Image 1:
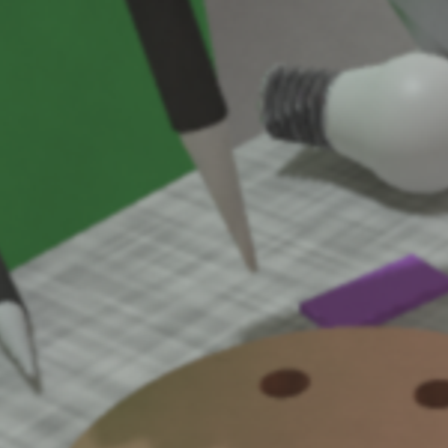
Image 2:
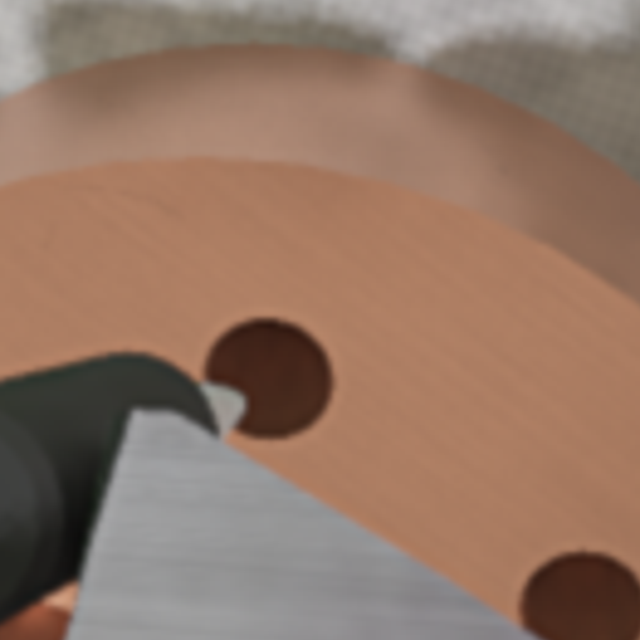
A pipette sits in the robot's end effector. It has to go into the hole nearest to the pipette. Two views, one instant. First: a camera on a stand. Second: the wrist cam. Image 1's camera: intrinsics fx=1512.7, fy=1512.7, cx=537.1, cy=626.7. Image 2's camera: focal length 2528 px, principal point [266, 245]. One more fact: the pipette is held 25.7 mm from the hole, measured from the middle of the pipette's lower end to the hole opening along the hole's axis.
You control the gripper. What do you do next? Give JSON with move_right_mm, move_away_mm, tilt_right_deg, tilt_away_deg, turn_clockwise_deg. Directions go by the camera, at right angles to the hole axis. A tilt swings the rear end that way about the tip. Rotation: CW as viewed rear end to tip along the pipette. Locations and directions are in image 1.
{"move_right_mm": 2.6, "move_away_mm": -7.4, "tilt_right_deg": 10, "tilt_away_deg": -15, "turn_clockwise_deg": 0}
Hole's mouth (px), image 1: [284, 383]
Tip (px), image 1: [254, 271]
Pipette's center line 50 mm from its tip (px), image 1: [173, 45]
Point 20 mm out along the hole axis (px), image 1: [272, 309]
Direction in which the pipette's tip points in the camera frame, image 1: [0.24, 0.83, 0.50]
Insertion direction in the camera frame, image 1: [0.02, 0.72, 0.69]
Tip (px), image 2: [231, 404]
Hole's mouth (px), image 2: [268, 379]
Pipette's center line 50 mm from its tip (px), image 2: [66, 469]
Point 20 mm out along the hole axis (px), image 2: [245, 465]
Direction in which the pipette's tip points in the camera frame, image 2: [0.19, -0.02, 0.98]
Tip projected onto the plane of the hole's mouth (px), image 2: [262, 298]
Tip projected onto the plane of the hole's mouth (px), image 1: [270, 367]

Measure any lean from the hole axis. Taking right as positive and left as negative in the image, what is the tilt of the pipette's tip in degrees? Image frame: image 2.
10°
